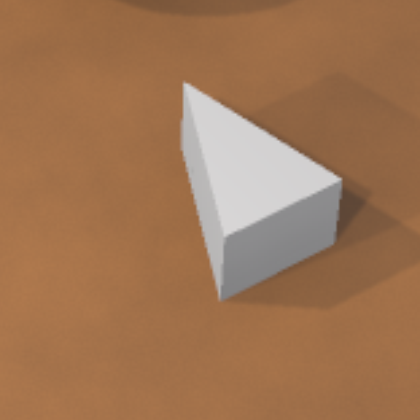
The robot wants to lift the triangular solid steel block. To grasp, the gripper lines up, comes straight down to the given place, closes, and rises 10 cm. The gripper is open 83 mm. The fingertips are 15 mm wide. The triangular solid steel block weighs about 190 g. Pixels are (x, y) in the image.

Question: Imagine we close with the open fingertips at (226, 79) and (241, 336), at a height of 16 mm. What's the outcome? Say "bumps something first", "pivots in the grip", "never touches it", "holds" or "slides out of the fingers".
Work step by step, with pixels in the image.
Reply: Way in: clear.
The fingers overlap it by 12 mm from their tips.
Width at the pads: 45 mm
Once gripped, the pads press on it about 10° from head-on.
Weight: about 190 g
Center of mass: (247, 197), 5 mm horizontally from the middle of where it's gripped
The pads can hold that.
Answer: holds
